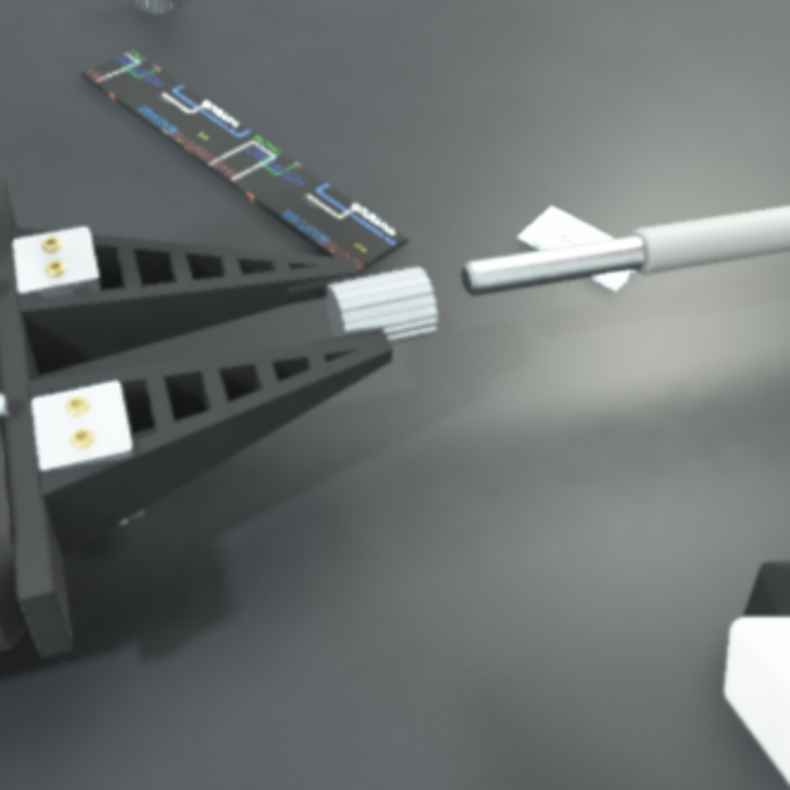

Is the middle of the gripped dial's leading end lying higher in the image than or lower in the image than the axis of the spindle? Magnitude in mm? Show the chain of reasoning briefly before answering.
Leading end at (424, 301), spindle at (466, 279)
Gap along the axis ≈ 12.2 mm
Pushed straight on, it lands at (474, 293)
Its miss has a component of 14.7 px down in the image
Scale that way ≈ 4.3 px/mm
Offset = 14.7 / 4.3 = 3.4 mm
Answer: 3.4 mm lower
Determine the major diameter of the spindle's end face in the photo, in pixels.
25
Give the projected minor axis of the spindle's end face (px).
9
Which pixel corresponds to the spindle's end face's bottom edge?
(468, 292)
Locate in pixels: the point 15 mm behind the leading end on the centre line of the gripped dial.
(362, 314)
